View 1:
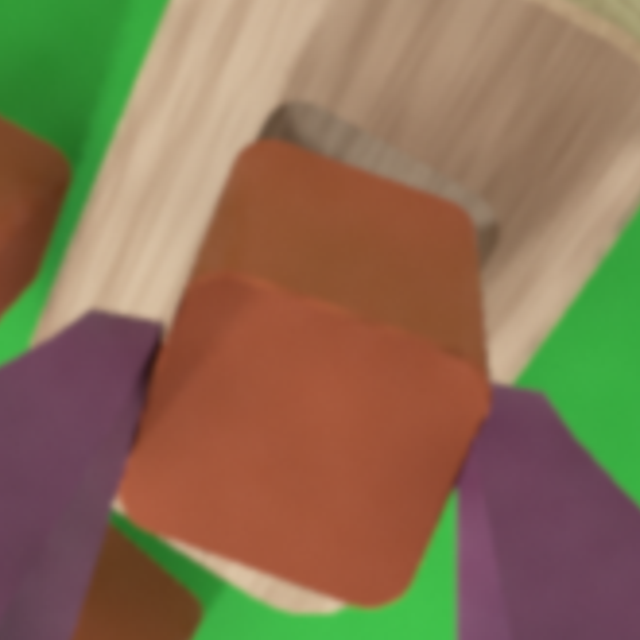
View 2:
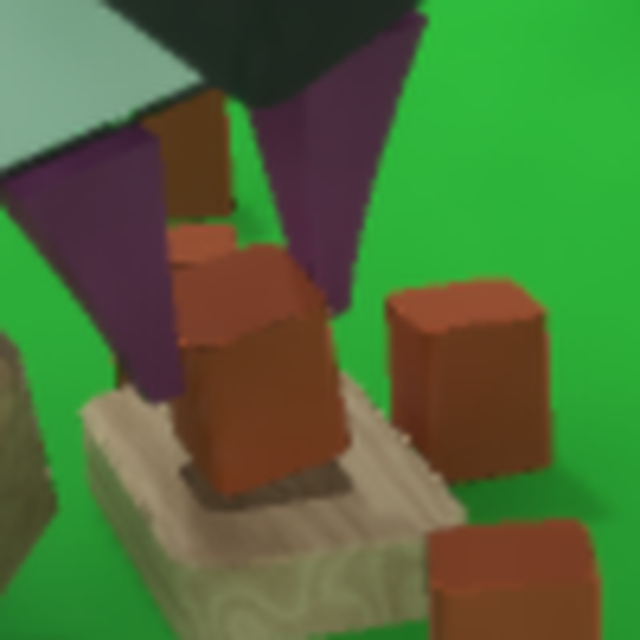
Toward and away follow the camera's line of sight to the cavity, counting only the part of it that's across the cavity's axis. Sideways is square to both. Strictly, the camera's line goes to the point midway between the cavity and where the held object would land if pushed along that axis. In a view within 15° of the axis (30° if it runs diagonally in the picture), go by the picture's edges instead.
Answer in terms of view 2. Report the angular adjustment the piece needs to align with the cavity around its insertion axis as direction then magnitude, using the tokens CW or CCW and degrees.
CW 7
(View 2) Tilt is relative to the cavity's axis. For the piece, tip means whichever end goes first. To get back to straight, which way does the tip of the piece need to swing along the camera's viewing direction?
Toward the camera
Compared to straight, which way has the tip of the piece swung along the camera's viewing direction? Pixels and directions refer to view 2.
Away from the camera
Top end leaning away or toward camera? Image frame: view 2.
toward
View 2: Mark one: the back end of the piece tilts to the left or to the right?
left
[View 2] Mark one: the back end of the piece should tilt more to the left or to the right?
right
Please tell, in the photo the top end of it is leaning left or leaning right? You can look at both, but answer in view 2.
left
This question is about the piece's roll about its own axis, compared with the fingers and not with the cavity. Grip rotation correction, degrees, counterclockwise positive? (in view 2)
+11°
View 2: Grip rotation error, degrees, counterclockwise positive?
-11°
